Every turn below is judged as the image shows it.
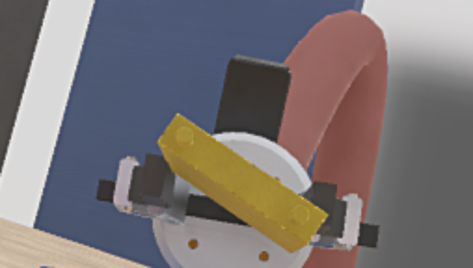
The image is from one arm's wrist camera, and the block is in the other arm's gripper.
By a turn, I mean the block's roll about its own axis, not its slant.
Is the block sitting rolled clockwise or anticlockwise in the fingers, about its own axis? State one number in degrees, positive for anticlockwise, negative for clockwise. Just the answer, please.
-25
